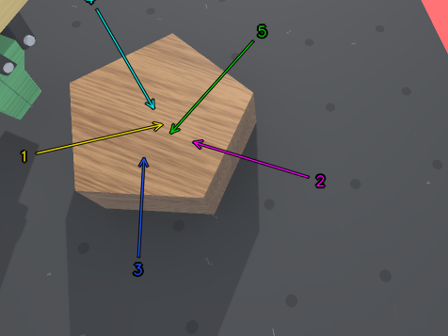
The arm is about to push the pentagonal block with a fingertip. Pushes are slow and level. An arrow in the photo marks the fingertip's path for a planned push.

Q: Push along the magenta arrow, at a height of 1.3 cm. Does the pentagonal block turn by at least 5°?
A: No
